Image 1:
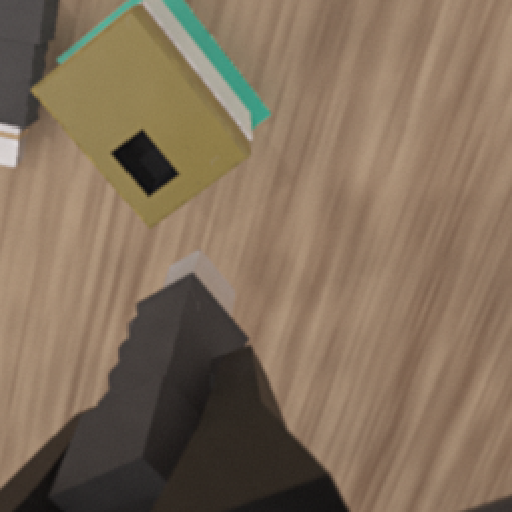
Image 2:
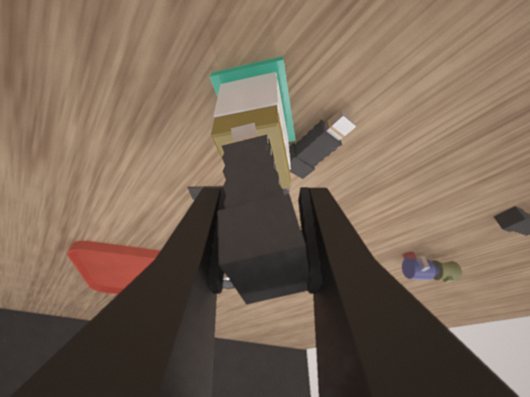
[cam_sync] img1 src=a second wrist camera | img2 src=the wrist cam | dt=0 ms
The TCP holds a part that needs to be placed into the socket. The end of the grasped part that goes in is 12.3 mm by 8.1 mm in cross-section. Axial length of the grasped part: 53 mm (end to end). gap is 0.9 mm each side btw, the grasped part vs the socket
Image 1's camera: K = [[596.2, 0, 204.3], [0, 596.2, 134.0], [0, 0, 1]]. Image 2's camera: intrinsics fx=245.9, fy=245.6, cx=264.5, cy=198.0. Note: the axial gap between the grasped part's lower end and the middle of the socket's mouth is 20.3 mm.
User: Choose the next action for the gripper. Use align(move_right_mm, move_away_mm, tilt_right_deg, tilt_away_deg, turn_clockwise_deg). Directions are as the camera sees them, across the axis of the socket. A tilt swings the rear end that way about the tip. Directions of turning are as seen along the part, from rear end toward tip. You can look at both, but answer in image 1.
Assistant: align(-18.8, -14.1, 3, -10, -2)
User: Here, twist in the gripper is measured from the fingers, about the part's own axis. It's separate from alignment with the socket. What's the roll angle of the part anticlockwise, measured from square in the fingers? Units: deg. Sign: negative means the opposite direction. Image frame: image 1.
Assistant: 11
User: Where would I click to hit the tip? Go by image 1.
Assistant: [202, 277]
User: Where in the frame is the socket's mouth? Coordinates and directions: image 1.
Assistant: [145, 163]
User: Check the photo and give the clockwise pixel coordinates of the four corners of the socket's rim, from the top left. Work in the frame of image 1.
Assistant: [110, 152], [141, 127], [179, 173], [148, 197]
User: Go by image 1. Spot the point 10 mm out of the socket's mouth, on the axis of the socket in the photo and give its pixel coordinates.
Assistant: [138, 176]
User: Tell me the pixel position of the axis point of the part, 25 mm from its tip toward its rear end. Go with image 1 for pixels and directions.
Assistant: [181, 366]
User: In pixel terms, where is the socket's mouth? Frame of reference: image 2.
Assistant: [262, 152]
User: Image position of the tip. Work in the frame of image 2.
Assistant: [246, 140]
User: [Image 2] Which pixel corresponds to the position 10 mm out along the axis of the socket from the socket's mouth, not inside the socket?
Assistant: [262, 166]
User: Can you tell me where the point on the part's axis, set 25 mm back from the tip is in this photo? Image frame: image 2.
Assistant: [255, 187]
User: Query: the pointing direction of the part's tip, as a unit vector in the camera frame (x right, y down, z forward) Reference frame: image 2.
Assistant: [-0.15, -0.71, 0.69]
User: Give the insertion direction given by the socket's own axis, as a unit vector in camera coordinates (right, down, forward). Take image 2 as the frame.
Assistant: [0.00, -0.78, 0.62]
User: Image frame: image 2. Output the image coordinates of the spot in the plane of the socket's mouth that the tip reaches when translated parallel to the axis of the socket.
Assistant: [249, 108]
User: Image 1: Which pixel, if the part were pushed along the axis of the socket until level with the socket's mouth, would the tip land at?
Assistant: [207, 237]
